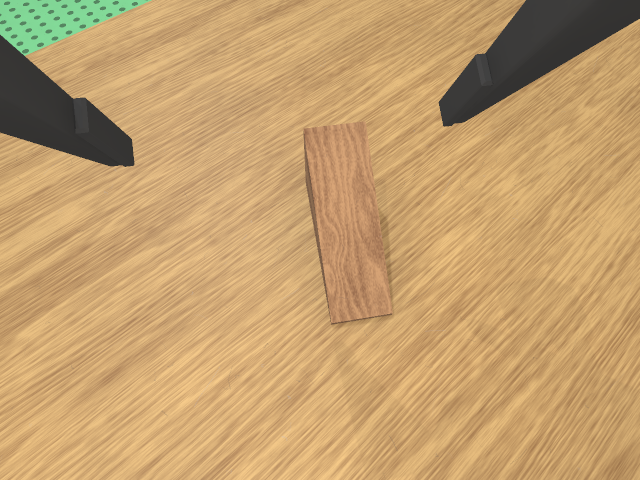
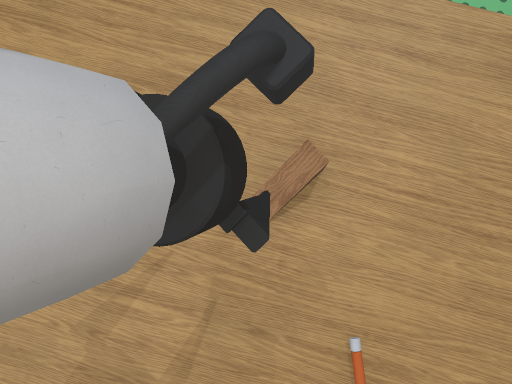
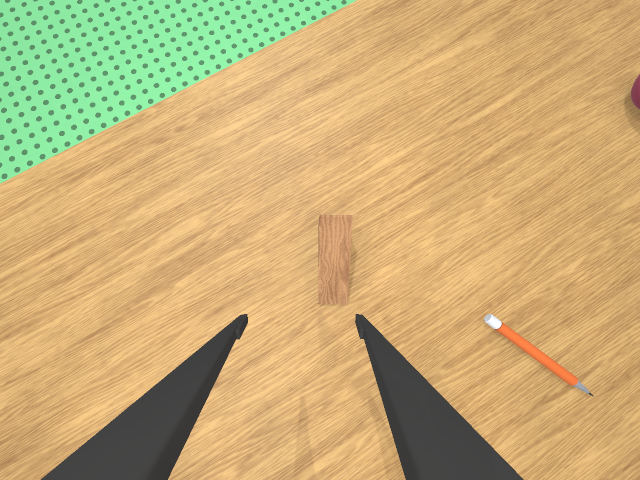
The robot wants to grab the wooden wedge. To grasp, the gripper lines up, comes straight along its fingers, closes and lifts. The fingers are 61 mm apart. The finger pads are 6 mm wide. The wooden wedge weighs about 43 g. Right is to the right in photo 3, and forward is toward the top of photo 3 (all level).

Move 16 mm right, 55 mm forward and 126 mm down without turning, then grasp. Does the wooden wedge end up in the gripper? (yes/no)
yes
